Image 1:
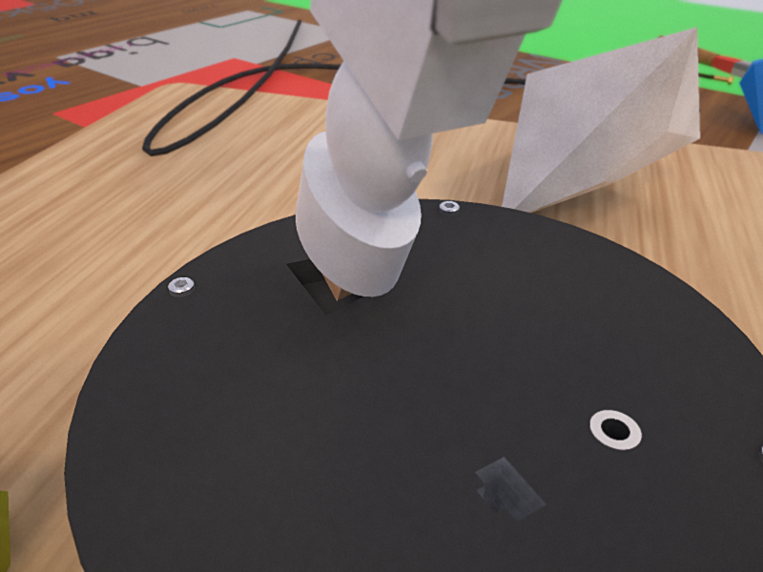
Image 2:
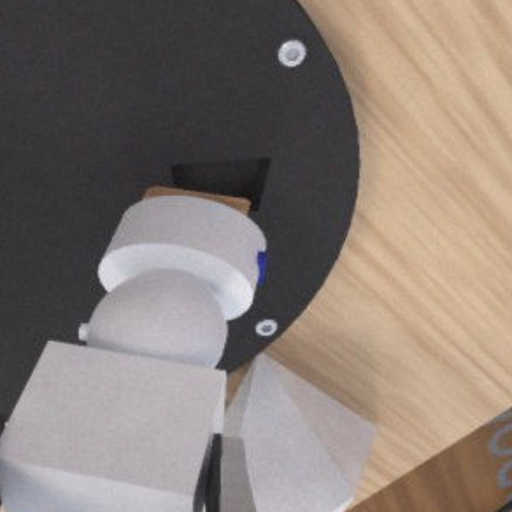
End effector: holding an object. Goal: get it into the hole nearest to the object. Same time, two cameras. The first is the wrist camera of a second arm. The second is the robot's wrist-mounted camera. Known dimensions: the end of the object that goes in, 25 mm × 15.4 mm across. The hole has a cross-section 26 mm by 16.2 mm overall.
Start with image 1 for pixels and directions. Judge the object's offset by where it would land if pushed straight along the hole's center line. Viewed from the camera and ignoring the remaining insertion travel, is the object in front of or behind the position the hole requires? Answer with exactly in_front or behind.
in_front

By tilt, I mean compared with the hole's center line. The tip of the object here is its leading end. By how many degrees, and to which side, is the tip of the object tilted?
10° to the left

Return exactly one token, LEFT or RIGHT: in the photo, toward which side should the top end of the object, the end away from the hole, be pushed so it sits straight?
LEFT

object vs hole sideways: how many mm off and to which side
2.9 mm, right

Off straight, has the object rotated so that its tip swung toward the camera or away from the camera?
Away from the camera
